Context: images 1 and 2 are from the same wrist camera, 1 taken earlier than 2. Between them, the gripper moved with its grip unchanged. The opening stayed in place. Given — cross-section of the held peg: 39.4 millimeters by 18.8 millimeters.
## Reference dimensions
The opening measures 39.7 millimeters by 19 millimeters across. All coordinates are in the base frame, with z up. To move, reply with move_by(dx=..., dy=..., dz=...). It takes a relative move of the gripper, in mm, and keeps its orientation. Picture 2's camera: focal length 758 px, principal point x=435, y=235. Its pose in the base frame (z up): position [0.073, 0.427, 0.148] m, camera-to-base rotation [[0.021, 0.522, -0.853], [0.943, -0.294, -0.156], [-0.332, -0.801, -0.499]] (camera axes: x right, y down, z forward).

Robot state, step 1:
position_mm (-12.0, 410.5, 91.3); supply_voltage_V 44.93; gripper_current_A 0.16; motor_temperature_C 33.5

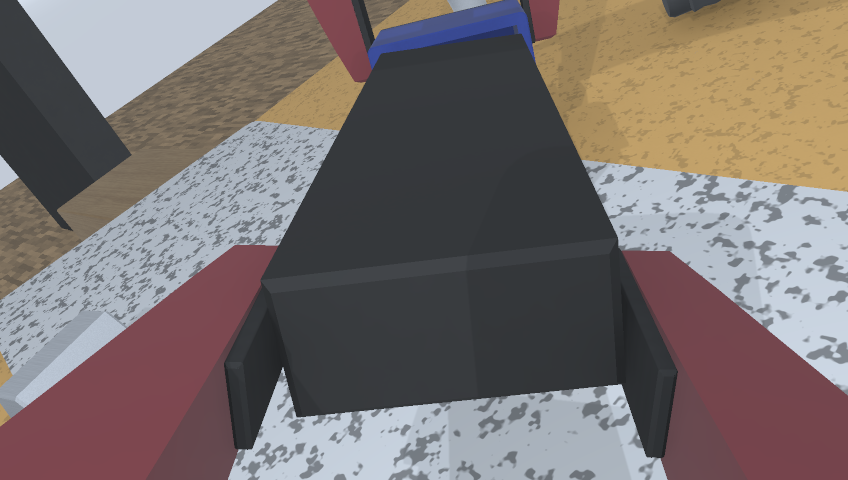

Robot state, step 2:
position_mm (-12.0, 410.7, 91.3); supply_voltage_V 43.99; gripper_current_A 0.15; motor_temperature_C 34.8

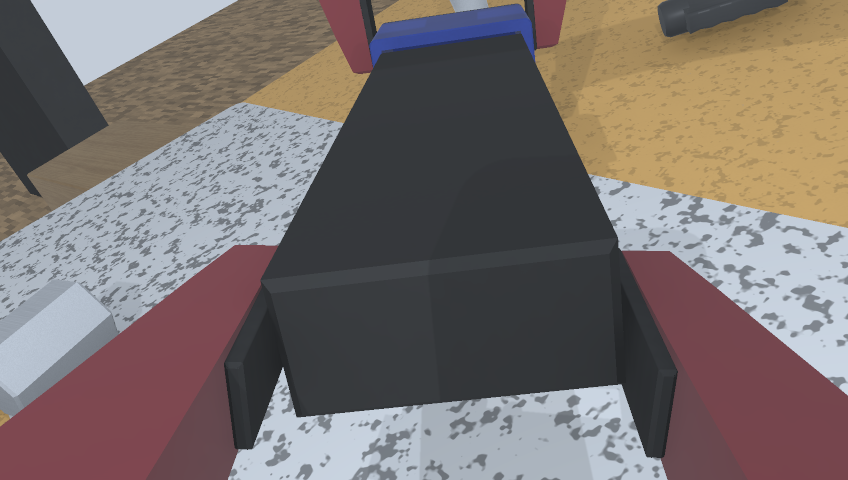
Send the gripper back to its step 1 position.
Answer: move_by(dx=0.0, dy=-0.2, dz=0.0)
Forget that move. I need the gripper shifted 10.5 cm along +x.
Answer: move_by(dx=105.0, dy=0.0, dz=0.0)
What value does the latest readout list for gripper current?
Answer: 0.15 A
